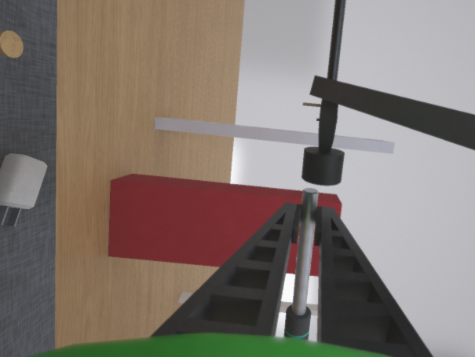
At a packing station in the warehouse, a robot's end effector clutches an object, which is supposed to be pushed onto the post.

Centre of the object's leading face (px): [321, 179]
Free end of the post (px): [310, 190]
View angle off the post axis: 71°
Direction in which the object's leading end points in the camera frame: [-0.09, 0.96, 0.25]
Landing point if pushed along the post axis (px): [320, 191]
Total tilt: 0°
